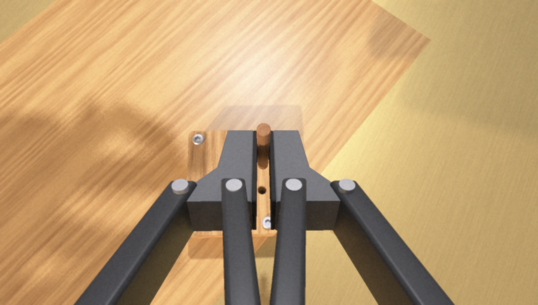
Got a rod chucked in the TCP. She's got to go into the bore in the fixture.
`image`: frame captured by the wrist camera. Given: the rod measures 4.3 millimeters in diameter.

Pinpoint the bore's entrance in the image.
[262, 189]

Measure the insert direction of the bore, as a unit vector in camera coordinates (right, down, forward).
[-0.03, 0.31, 0.95]

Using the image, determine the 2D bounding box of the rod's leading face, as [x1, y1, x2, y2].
[257, 159, 268, 169]

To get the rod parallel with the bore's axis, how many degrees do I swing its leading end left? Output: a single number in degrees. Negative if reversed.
0

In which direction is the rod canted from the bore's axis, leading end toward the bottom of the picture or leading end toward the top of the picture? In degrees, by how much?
0 degrees

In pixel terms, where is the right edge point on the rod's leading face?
[268, 164]

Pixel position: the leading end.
[262, 164]

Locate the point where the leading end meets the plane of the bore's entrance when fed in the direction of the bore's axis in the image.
[261, 190]

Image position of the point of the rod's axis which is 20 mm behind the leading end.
[263, 147]

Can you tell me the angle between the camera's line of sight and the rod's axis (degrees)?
17
